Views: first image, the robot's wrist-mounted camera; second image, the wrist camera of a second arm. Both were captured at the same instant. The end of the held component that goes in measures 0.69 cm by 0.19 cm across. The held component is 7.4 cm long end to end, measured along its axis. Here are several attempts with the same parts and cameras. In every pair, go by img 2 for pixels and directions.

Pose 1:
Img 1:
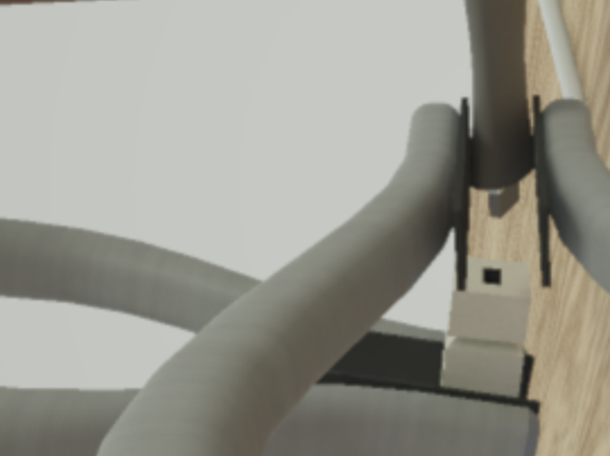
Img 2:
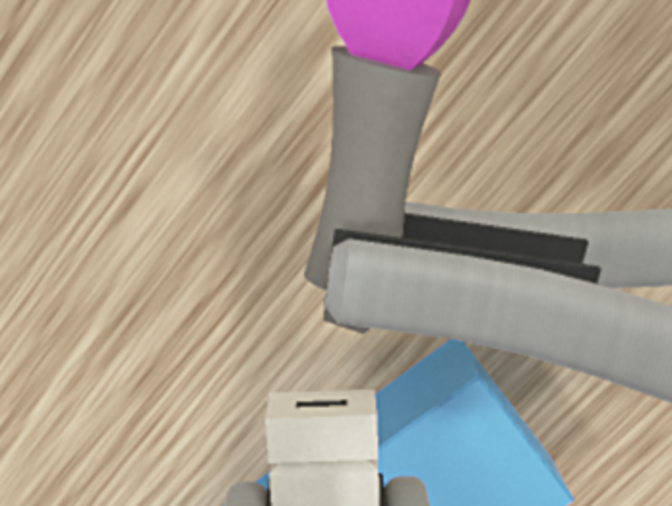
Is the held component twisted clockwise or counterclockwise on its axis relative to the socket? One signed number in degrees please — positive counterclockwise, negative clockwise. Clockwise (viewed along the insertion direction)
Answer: -24
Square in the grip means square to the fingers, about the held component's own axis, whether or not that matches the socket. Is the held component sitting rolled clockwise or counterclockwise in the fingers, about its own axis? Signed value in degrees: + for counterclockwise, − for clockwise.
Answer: -24
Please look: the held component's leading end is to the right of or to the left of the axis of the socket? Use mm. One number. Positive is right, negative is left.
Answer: 4.2
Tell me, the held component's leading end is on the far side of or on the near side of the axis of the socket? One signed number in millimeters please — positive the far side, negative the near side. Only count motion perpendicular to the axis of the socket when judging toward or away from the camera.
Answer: 0.4
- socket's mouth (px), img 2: (321, 403)

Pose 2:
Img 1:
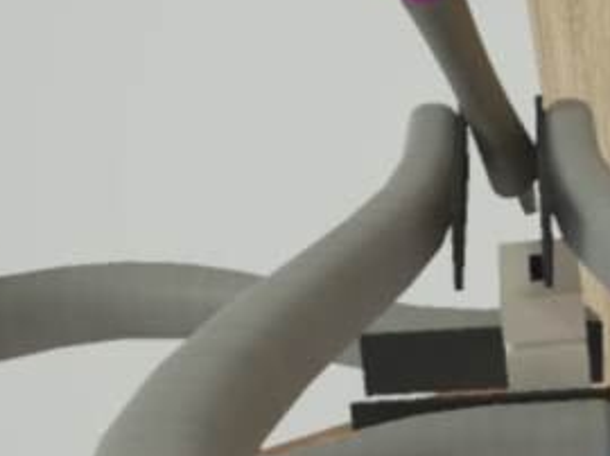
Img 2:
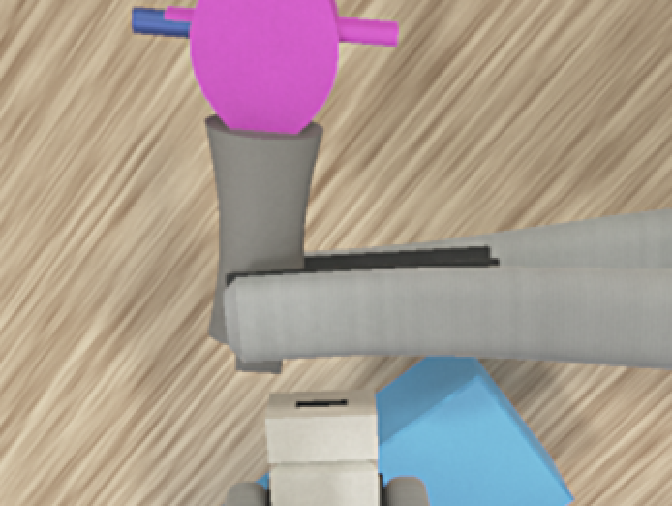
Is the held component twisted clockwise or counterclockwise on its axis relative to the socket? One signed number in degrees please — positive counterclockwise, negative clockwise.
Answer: 0
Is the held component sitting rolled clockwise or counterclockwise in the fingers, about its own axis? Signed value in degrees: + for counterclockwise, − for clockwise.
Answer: 1
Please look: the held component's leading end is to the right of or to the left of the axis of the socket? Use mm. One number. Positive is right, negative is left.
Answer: -9.2
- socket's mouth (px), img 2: (321, 403)

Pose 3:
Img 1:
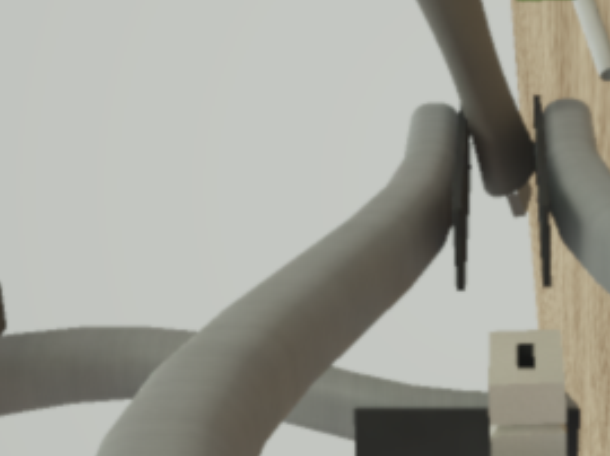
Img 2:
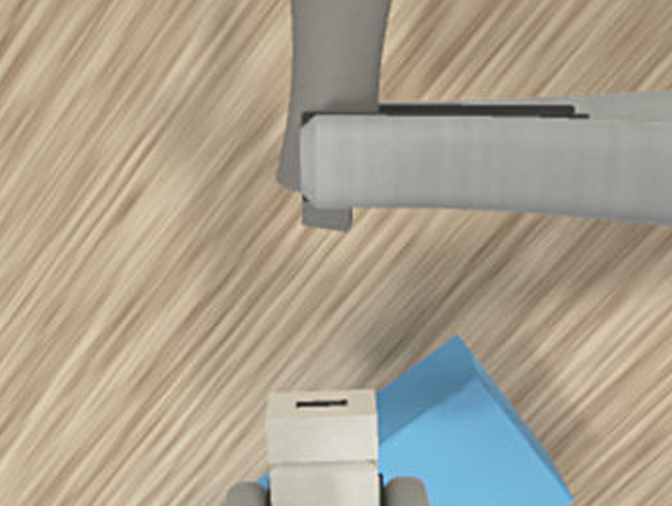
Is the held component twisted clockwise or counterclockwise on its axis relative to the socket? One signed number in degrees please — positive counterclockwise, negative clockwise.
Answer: -11
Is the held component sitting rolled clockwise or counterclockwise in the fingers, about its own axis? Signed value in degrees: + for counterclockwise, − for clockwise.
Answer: -10
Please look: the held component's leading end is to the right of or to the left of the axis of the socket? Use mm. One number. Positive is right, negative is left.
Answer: 2.0
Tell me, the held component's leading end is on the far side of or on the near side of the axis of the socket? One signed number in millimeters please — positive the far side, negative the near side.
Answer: 0.4
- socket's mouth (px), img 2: (321, 403)

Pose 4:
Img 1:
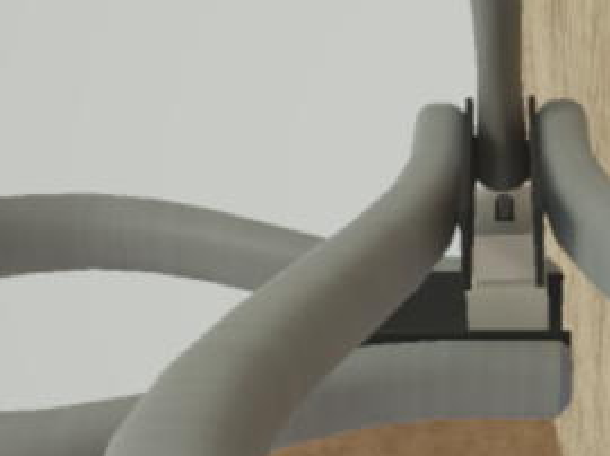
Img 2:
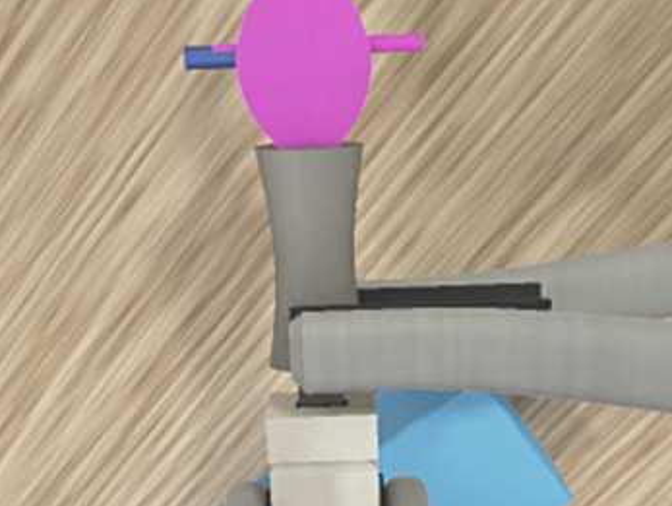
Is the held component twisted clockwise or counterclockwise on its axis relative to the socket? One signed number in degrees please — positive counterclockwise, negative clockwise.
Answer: 0
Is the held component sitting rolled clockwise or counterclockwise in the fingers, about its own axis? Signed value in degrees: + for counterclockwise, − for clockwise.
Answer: 0
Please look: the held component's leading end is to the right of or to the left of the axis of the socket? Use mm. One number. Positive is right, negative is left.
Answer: 0.0
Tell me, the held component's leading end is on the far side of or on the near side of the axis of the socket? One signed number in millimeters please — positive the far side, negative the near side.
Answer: 0.0
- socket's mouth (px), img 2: (321, 403)
